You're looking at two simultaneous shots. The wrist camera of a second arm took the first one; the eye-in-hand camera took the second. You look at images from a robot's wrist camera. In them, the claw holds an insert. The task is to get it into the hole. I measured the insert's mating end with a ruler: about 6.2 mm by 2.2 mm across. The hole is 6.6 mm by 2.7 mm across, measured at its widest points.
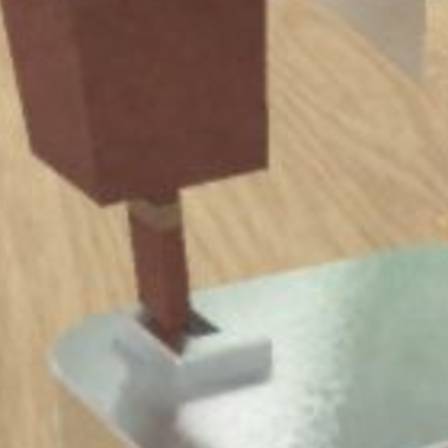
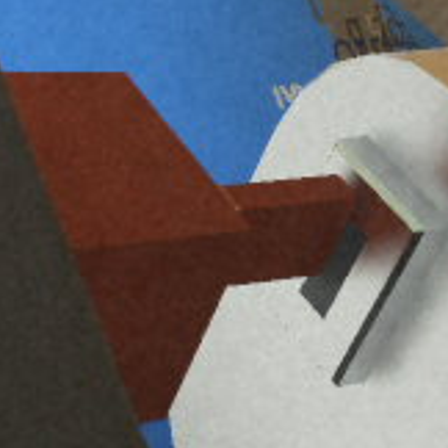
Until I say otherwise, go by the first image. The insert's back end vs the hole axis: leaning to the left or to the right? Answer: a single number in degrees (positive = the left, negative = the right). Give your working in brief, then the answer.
Leading end at x=165, y=313
20 mm back along its center line: x=139, y=85
If it were straight, that would be at x=149, y=81
The difference has a component of 9.8 px to the left
At about 12.88 px/mm, that's 9.8 / 12.88 = 0.8 mm
Its back end leans asin(0.8 / 20) = 2° that way, so its leading end points to the right
=> 2
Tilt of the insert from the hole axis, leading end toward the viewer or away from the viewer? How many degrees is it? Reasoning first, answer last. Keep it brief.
Leading end at x=165, y=313
20 mm back along its center line: x=139, y=85
If it were straight, that would be at x=149, y=81
The difference has a component of 3.0 px toward the viewer
At about 3.28 px/mm, that's 3.0 / 3.28 = 0.9 mm
Its back end leans asin(0.9 / 20) = 3° that way, so its leading end points away from the viewer
=> 3 deg away
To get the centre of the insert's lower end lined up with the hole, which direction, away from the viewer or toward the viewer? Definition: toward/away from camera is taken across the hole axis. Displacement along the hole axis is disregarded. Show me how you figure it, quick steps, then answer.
The first image: leading end at x=165, y=313, hole at x=191, y=321
The second image: leading end at x=331, y=224, hole at x=332, y=265
Let g be the gap along the axis, d the offset away from the first image's camera, and s the offset to the right in the first image
s ≈ -2.1 mm
In the first image it looks 0.8 mm out along the axis: 0.92 g + 0.4 d = 0.8
In the second image it looks -0.2 mm out along the axis: 0.73 g - 0.64 d - 0.23 s = -0.2
Solving: g = 0.3 mm, d = 1.4 mm
=> Toward
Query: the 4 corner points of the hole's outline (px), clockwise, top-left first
x=159, y=311, x=188, y=305, x=223, y=331, x=193, y=338
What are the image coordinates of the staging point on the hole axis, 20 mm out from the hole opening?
x=177, y=89
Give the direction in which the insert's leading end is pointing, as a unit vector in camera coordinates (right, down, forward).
[0.00, 0.86, 0.52]
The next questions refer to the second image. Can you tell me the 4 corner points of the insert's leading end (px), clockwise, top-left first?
x=340, y=173, x=360, y=196, x=321, y=274, x=302, y=251
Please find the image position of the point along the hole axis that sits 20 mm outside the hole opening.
x=69, y=305
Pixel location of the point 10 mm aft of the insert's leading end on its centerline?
x=197, y=240
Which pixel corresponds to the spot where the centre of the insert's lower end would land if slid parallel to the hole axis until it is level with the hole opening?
x=334, y=224
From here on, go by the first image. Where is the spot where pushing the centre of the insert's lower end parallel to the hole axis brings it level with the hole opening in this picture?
x=165, y=316
